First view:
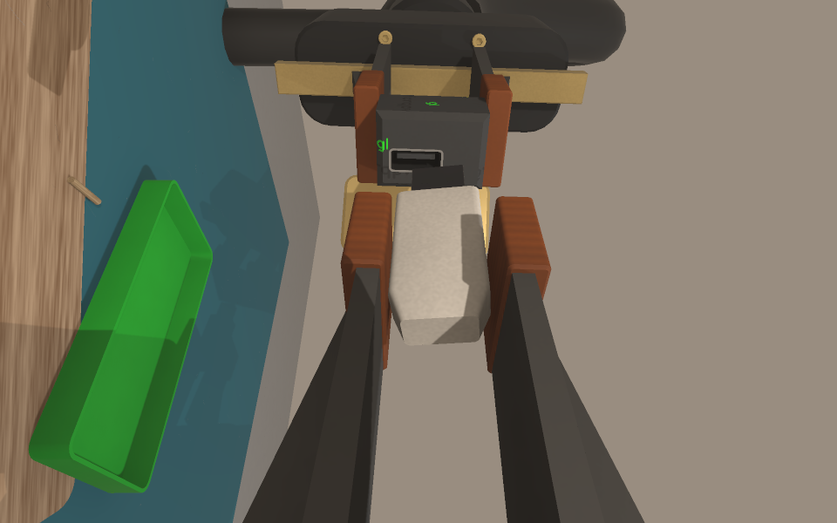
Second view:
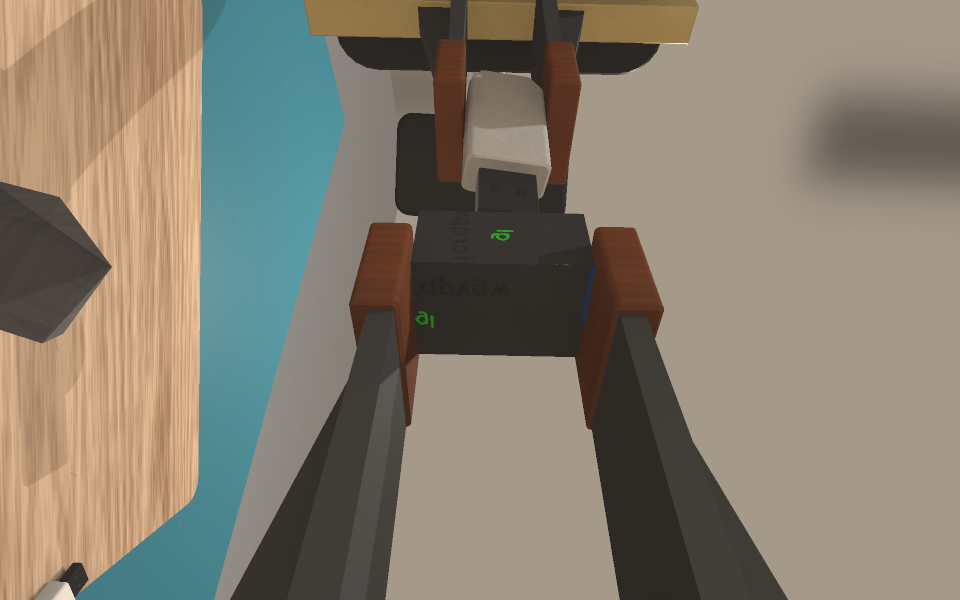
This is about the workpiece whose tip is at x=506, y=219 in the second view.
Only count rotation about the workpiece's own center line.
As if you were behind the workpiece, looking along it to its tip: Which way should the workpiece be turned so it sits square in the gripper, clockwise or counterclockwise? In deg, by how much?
Clockwise, 8.1°

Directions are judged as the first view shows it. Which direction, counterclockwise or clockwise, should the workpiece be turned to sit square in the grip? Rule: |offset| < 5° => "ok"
Clockwise
